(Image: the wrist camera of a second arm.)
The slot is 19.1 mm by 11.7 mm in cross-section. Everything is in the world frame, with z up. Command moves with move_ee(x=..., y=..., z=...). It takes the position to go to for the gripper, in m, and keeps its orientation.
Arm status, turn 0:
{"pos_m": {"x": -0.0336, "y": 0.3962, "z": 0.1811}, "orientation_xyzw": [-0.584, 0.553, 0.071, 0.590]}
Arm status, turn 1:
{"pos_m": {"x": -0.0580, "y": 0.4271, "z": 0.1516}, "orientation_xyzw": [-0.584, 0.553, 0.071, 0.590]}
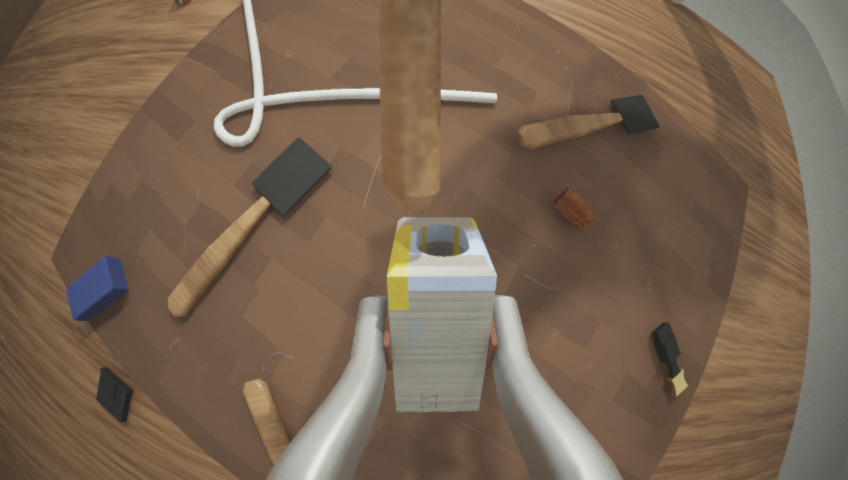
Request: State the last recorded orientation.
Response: [-0.584, 0.553, 0.071, 0.590]
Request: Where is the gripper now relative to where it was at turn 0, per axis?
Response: {"x": -0.0244, "y": 0.0309, "z": -0.0295}
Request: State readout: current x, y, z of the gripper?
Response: {"x": -0.0580, "y": 0.4271, "z": 0.1516}
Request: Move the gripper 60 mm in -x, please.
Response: move_ee(x=-0.1180, y=0.4271, z=0.1516)
